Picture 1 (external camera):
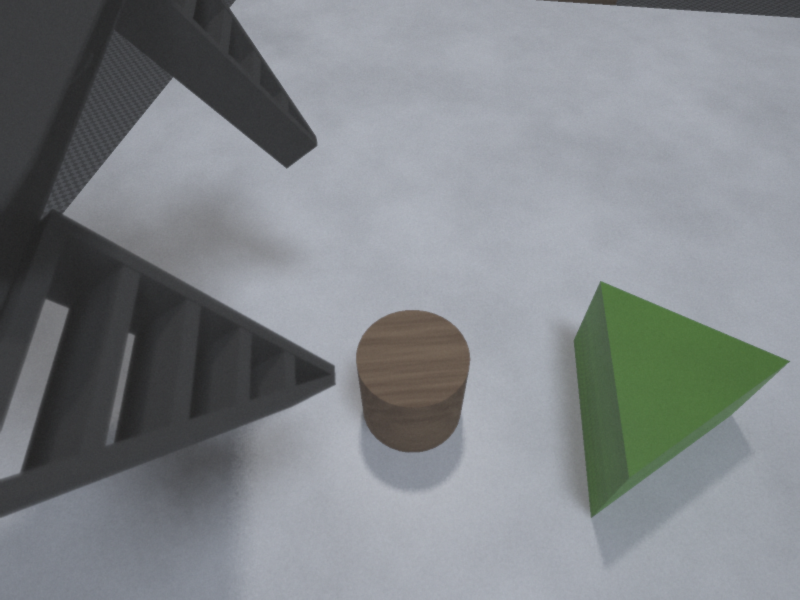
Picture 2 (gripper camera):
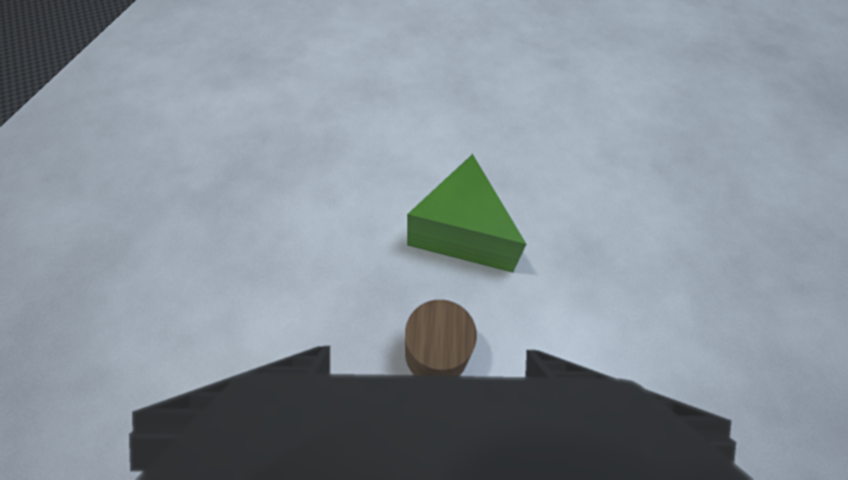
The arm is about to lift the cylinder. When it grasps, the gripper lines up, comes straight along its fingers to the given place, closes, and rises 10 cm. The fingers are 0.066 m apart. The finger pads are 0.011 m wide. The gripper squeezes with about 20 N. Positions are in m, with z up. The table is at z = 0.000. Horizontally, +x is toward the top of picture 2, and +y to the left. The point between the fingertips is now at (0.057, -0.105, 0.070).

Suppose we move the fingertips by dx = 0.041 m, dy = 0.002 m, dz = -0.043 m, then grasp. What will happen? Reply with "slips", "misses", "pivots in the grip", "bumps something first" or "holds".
slips

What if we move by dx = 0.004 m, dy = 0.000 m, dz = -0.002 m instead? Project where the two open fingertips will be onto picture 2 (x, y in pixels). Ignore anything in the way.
(332, 352) and (523, 355)

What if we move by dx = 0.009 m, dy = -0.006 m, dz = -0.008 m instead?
(351, 343) and (533, 346)

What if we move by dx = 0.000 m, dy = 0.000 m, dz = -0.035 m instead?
(342, 384) and (506, 386)

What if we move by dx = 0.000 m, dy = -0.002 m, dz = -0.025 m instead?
(344, 378) and (516, 381)
